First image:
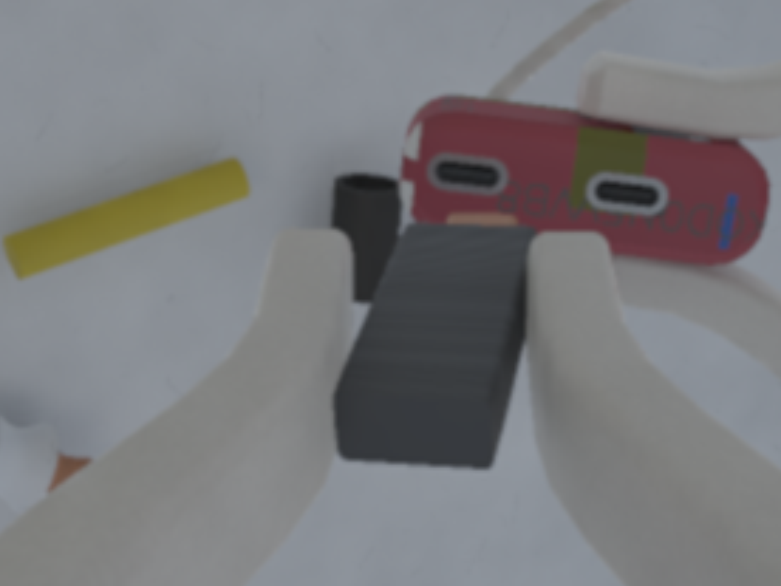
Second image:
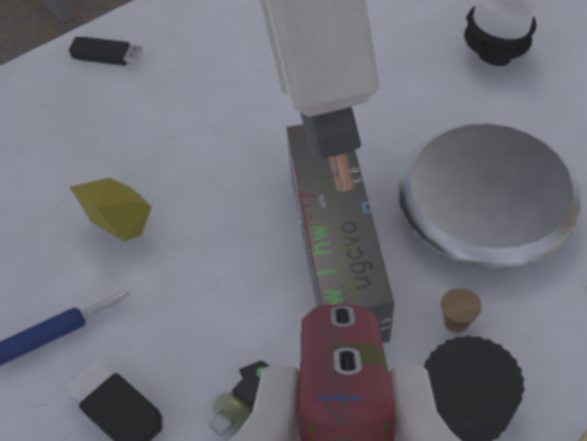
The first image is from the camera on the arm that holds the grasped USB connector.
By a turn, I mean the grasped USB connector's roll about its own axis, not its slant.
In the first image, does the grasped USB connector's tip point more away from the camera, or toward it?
Away
